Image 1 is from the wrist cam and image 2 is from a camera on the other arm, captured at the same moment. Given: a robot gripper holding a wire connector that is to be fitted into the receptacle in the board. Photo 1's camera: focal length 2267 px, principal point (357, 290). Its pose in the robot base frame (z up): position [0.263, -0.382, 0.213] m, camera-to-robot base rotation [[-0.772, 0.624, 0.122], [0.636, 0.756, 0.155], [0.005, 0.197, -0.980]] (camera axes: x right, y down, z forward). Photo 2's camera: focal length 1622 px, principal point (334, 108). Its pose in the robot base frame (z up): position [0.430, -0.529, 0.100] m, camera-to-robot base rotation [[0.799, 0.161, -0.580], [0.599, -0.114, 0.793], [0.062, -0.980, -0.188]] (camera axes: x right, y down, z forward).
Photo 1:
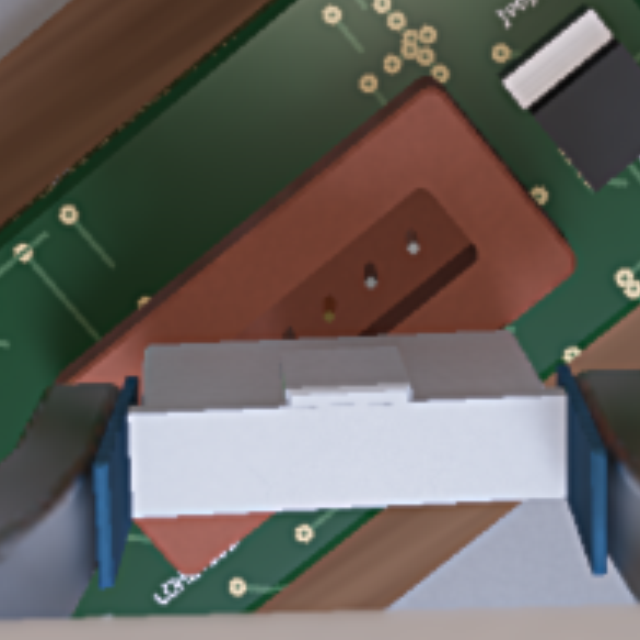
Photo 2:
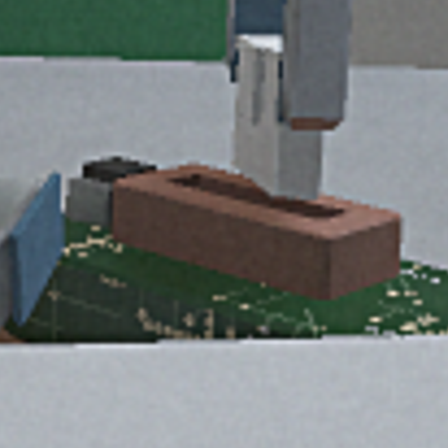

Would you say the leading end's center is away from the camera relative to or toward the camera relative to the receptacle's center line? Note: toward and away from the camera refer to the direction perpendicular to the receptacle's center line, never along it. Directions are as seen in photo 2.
away
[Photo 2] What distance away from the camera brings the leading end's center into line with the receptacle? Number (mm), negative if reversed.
-2.3
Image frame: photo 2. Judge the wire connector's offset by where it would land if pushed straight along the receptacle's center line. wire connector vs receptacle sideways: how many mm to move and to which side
2.4 mm, left
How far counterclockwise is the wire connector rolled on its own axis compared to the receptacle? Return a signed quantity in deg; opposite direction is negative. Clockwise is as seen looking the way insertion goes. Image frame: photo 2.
-38
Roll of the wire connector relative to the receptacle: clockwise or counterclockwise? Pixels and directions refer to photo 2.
clockwise
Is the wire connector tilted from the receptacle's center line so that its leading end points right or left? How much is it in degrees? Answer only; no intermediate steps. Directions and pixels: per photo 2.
left, 1 deg
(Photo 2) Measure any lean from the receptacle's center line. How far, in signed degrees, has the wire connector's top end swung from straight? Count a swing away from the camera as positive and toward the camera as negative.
+5°
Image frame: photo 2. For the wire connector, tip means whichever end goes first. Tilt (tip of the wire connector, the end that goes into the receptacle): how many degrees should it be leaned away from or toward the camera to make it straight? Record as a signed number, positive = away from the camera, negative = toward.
5°
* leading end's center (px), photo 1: (331, 379)
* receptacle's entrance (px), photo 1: (307, 337)
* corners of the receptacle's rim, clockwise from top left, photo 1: (134, 418), (423, 182), (483, 256), (195, 488)
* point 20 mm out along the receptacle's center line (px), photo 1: (302, 402)
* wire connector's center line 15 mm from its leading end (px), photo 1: (345, 436)
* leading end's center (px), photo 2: (273, 181)
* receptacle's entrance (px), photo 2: (255, 196)
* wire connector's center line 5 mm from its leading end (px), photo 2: (275, 147)
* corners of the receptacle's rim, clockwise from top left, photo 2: (163, 181), (196, 173), (352, 212), (320, 221)
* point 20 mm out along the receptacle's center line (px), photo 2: (263, 57)
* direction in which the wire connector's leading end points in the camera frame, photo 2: [-0.07, 0.99, 0.11]
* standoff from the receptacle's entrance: 1.7 mm
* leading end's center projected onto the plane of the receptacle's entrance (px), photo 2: (272, 193)
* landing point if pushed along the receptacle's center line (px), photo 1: (331, 374)
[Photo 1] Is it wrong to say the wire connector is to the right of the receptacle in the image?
No
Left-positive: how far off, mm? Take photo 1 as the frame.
-1.8 mm
